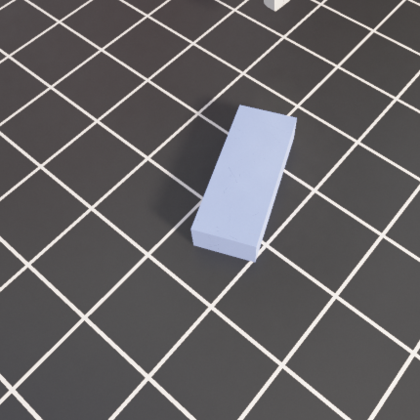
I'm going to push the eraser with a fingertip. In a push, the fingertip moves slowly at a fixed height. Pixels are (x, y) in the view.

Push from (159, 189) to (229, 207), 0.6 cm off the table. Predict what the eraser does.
It slides, and turns counterclockwise by about 20° (seen from above).
